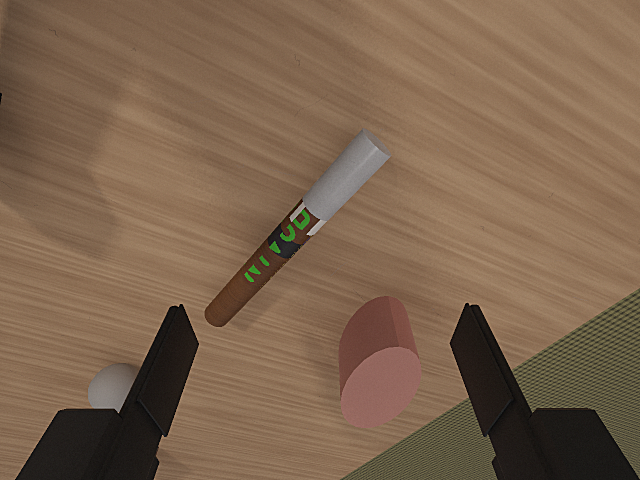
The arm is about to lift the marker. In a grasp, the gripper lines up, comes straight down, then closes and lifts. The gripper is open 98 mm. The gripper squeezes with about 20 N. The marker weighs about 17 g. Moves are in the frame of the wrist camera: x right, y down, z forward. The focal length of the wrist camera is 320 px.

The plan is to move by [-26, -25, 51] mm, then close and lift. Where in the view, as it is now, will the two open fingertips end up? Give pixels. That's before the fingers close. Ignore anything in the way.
[181, 252] and [366, 251]

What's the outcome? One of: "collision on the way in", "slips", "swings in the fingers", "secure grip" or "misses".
secure grip
